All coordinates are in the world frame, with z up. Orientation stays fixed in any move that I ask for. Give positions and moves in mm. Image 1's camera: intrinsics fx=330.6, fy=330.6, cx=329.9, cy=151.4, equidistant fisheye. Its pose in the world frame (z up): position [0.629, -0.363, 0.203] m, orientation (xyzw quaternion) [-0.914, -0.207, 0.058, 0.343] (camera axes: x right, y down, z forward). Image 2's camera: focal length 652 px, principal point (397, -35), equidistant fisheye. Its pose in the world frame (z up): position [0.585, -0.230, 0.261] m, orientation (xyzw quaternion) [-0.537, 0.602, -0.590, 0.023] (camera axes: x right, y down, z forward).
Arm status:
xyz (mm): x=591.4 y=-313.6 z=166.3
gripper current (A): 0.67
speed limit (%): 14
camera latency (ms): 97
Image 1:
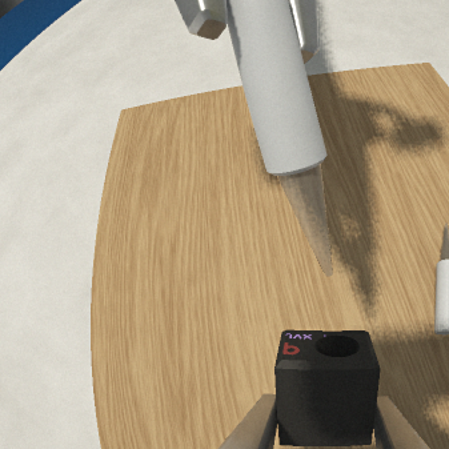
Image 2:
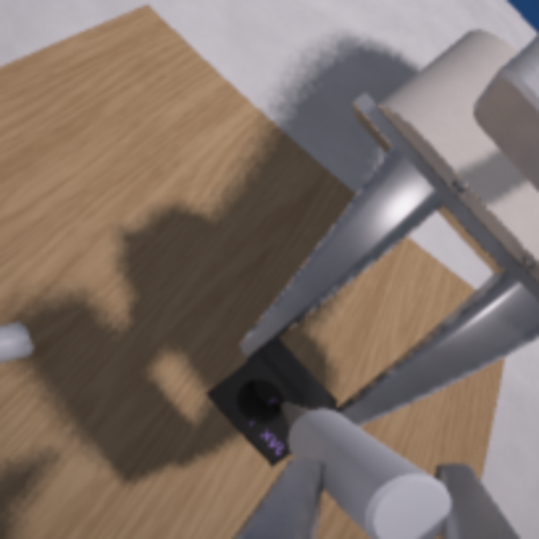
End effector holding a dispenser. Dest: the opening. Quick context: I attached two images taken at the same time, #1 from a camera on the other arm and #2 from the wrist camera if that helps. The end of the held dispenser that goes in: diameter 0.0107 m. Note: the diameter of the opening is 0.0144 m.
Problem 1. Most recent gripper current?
0.67 A

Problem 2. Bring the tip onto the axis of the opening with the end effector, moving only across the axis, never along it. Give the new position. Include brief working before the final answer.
Now at x=591.4 y=-313.6 z=166.3
Move by x=0.0 y=8.5 z=-9.9
x: 591.4 + 0.0 = 591.4
y: -313.6 + 8.5 = -305.1
z: 166.3 - 9.9 = 156.4
Final answer: x=591.4 y=-305.1 z=156.4
